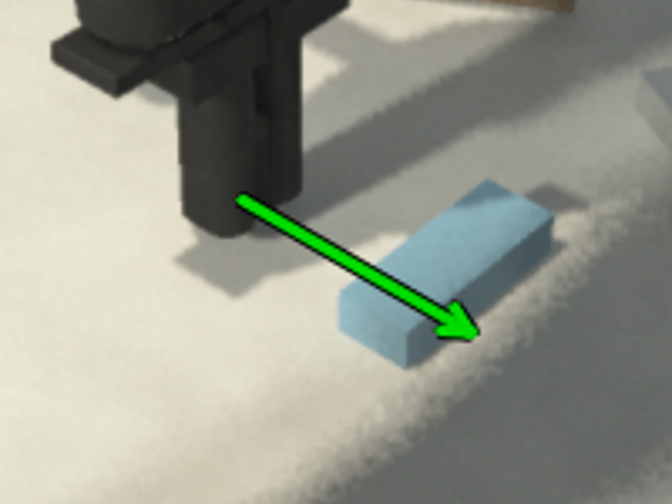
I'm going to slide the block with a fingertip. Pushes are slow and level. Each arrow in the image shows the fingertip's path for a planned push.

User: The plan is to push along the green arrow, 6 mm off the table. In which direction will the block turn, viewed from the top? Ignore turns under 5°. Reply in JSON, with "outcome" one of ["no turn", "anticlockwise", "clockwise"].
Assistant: {"outcome": "anticlockwise"}
